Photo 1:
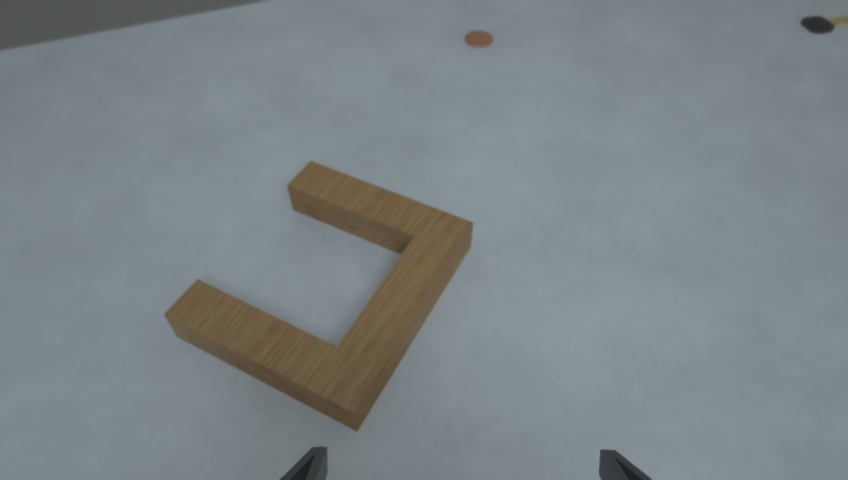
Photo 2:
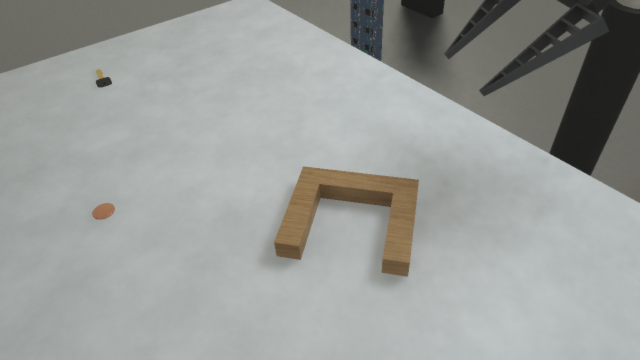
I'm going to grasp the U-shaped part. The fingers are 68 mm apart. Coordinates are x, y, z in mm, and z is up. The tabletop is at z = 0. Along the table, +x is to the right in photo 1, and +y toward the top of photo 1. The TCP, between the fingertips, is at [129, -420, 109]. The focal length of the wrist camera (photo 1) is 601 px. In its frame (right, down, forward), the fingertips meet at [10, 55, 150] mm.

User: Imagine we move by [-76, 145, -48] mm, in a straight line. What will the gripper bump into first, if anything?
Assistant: Nothing

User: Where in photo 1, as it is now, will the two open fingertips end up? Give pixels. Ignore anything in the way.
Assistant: [208, 187] and [354, 189]

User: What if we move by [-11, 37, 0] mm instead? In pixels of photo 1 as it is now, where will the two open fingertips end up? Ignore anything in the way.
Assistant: [304, 330] and [538, 332]

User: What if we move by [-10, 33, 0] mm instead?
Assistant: [305, 342] and [543, 345]
